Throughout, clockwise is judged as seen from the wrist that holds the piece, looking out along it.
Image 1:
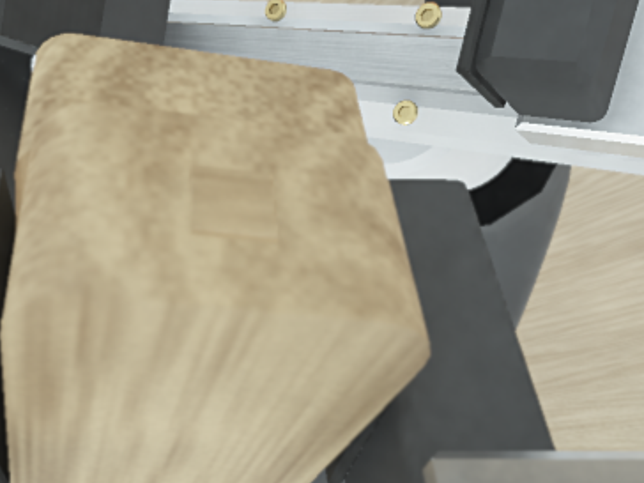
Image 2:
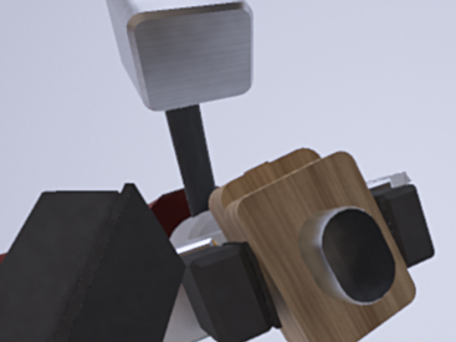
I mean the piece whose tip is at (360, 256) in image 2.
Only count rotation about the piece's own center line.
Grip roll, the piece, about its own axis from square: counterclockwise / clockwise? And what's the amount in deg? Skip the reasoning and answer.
Clockwise, 9°

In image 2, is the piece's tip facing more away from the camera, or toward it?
Toward
